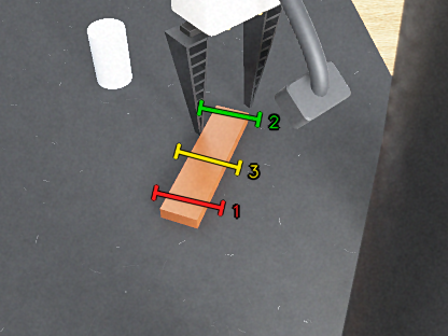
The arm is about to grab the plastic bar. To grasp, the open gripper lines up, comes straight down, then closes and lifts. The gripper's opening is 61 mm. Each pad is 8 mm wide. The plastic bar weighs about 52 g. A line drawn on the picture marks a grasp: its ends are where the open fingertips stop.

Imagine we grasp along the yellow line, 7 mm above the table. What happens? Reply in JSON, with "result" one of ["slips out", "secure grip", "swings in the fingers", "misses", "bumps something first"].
{"result": "secure grip"}
